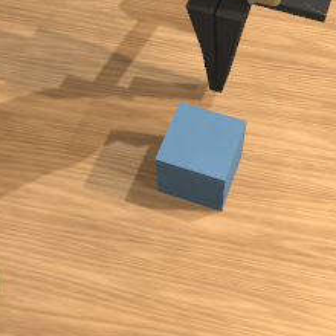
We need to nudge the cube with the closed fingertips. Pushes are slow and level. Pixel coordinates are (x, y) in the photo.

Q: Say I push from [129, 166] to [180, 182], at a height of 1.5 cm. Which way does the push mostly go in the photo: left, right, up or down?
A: right

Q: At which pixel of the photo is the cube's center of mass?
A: [201, 157]

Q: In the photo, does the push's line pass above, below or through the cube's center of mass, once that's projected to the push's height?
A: Below it

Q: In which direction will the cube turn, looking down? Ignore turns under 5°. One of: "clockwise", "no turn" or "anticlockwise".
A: anticlockwise
